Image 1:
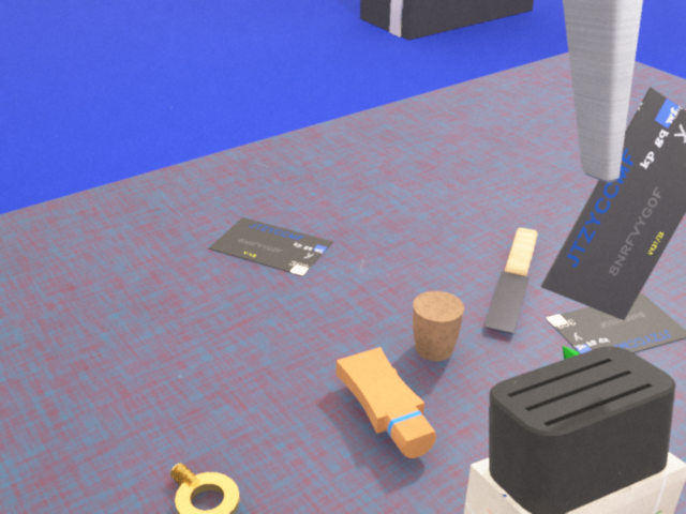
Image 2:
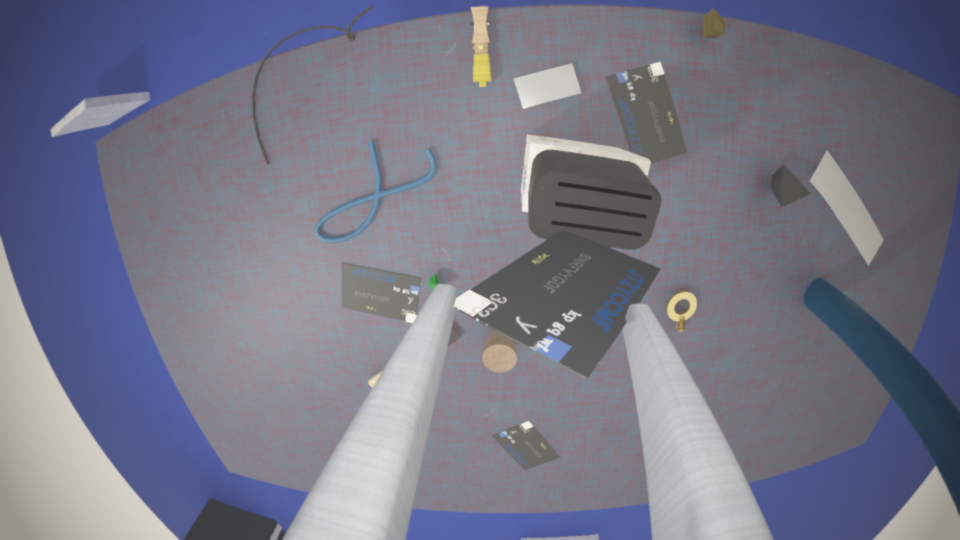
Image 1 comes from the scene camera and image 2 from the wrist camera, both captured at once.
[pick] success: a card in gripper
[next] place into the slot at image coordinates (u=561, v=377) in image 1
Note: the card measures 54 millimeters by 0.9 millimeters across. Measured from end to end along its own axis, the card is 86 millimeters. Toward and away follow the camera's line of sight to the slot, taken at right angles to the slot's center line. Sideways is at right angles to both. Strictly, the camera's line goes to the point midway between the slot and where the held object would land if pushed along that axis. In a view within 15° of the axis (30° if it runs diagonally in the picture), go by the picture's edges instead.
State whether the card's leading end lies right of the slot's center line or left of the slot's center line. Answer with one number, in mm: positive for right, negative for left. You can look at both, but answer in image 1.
7.9
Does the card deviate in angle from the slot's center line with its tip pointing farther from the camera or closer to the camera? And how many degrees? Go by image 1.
21° closer
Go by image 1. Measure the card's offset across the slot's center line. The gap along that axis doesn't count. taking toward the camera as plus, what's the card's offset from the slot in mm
+5.6 mm
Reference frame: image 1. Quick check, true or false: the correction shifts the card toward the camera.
False
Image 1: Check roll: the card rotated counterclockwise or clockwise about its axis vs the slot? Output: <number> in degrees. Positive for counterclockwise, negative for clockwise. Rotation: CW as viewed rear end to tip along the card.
1
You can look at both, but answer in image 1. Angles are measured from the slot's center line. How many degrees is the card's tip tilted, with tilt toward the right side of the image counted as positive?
-25°
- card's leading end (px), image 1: (583, 304)
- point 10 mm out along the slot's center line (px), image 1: (562, 357)
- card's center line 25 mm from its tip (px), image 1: (613, 250)
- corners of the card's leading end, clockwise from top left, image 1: (542, 287), (620, 318), (622, 319), (544, 288)
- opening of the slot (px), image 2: (597, 228)
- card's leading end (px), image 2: (610, 248)
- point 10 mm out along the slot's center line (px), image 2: (600, 236)
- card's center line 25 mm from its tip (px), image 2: (590, 267)
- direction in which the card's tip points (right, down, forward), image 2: [0.62, -0.38, 0.69]
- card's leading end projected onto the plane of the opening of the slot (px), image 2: (597, 213)
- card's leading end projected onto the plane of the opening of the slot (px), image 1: (579, 385)
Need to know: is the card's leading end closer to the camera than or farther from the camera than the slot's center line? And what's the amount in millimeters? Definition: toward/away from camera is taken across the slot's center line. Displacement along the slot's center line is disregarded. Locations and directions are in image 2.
9.2 mm closer
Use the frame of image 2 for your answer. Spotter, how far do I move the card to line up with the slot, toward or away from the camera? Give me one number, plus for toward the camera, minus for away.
-9.2 mm
